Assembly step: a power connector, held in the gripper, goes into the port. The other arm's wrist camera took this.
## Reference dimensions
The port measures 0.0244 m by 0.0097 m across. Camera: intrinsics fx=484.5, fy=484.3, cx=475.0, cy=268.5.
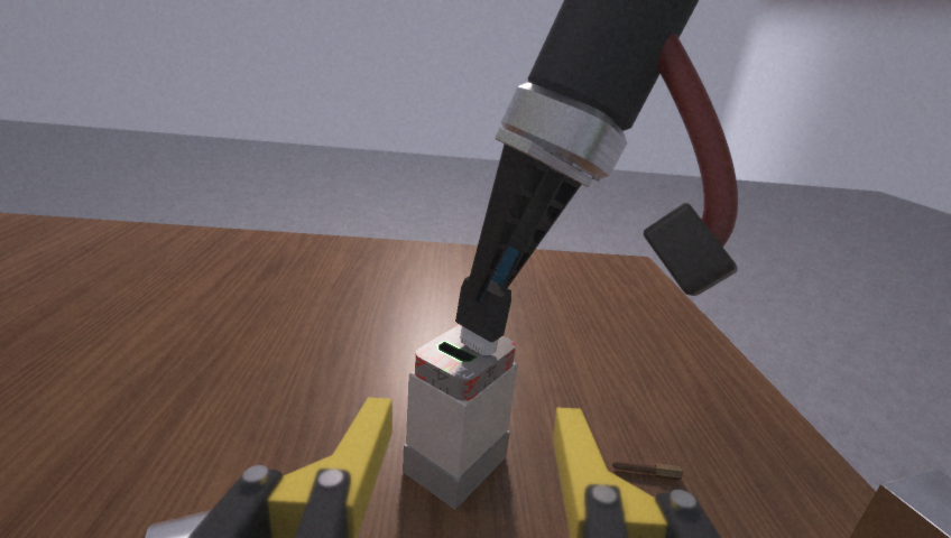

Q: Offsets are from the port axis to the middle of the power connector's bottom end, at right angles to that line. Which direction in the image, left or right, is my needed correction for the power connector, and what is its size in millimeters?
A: Left, 12.2 mm

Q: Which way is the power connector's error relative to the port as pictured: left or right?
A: Right

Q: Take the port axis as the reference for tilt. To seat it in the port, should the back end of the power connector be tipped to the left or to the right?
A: left

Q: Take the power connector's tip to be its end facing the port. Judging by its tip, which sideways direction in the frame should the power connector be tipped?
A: Right

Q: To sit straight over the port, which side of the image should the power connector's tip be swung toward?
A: Right

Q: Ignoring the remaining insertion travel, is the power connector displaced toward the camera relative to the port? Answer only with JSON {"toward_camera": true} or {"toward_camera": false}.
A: {"toward_camera": false}

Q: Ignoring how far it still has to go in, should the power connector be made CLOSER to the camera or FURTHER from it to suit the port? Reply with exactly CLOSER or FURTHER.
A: CLOSER

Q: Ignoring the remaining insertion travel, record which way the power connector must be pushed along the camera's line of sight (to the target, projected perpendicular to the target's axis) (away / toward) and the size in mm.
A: Toward, 5.0 mm

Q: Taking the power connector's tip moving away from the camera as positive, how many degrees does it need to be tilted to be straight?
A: -3°
